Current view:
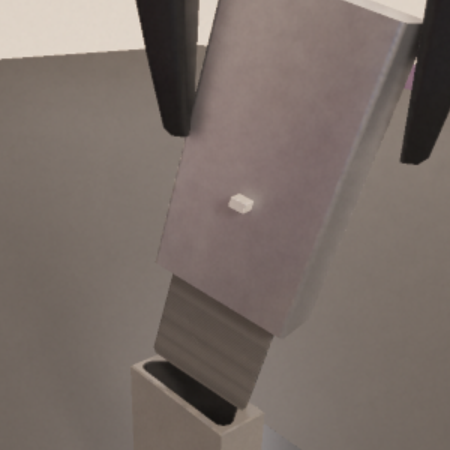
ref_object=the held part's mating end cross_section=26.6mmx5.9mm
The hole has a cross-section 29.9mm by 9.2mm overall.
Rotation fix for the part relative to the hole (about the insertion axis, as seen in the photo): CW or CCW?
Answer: CW
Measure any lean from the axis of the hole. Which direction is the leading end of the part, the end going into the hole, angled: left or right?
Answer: left
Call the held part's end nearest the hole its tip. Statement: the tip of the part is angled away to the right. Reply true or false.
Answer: false
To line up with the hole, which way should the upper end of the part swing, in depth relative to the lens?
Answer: Away from the lens
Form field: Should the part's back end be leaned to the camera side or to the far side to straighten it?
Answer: The back end should be leaned 5° to the far side.
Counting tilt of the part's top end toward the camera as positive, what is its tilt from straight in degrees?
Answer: 5°
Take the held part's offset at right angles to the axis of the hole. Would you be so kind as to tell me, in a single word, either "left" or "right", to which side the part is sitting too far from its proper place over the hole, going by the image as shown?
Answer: right
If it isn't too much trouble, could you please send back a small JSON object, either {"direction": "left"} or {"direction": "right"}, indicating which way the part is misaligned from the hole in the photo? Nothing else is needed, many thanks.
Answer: {"direction": "right"}
